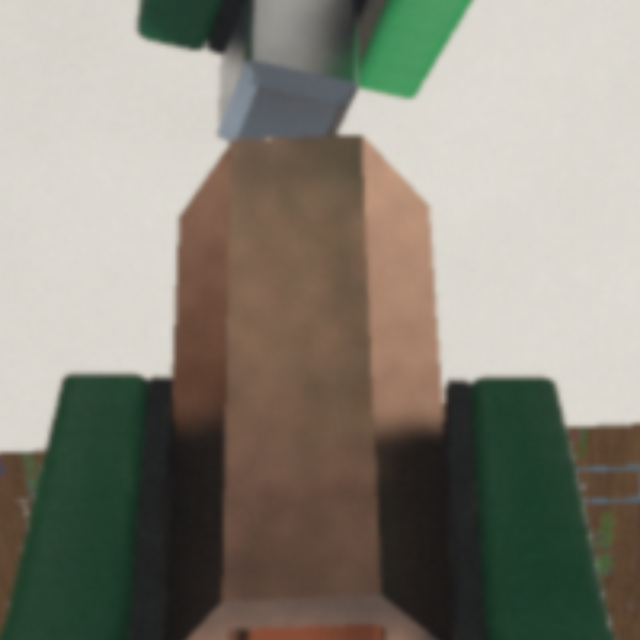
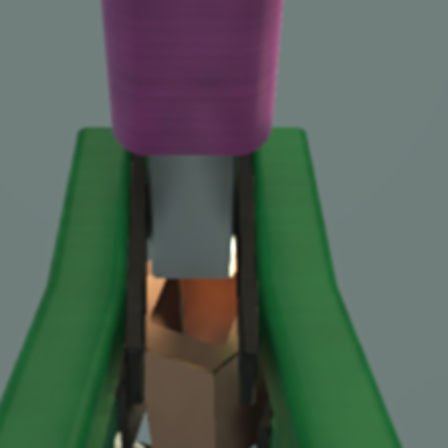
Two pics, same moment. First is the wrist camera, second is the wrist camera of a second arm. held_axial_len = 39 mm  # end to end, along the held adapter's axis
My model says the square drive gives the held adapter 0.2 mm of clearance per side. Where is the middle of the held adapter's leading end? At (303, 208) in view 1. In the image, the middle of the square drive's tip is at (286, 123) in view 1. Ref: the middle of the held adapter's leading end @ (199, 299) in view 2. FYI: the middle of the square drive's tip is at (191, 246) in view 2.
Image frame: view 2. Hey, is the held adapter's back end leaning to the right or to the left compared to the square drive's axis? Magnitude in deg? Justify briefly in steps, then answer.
Leading end at (199, 299)
30 mm back along its center line: (203, 390)
If it were straight, that would be at (198, 393)
The difference has a component of 4.8 px to the right
At about 7.09 px/mm, that's 4.8 / 7.09 = 0.7 mm
Its back end leans asin(0.7 / 30) = 1° that way, so its leading end points to the left
So: 1° right
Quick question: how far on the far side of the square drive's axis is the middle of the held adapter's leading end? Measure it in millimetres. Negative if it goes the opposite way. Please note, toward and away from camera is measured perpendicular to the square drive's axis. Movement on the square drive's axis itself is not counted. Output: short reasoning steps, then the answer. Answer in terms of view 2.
View 2: leading end at (199, 299), square drive at (191, 246)
View 1: leading end at (303, 208), square drive at (286, 123)
Let g be the gap along the axis, d the offset away from view 2's camera, and s the offset to the right in view 2
s ≈ 1.0 mm
In view 2 it looks 6.4 mm out along the axis: 0.47 g - 0.88 d + 0.01 s = 6.4
In view 1 it looks 6.4 mm out along the axis: 0.72 g + 0.67 d + 0.19 s = 6.4
Solving: g = 10.3 mm, d = -1.8 mm
So: -1.8
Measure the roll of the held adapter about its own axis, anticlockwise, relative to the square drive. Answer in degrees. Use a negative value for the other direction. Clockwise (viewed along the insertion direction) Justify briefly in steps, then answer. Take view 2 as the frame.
Across its leading end, its midline runs from (131, 276) to (269, 323)
Matched to the square drive, that would run from (126, 300) to (273, 298)
So it's rolled about 21° anticlockwise
So: +21
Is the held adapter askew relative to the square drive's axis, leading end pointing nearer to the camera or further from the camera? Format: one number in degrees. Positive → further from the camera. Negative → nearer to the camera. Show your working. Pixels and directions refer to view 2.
Leading end at (199, 299)
30 mm back along its center line: (203, 390)
If it were straight, that would be at (198, 393)
The difference has a component of 2.9 px further from the camera
At about 6.88 px/mm, that's 2.9 / 6.88 = 0.4 mm
Its back end leans asin(0.4 / 30) = 1° that way, so its leading end points nearer to the camera
So: -1
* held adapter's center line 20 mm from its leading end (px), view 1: (306, 425)
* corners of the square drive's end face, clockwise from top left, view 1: (253, 79), (348, 101), (318, 165), (226, 145)
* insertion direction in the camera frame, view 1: [0.02, -0.72, 0.69]
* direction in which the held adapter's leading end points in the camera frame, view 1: [0.00, -0.74, 0.68]
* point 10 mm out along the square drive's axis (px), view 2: (191, 284)
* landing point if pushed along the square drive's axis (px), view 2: (200, 259)
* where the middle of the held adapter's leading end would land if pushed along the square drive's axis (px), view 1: (304, 111)
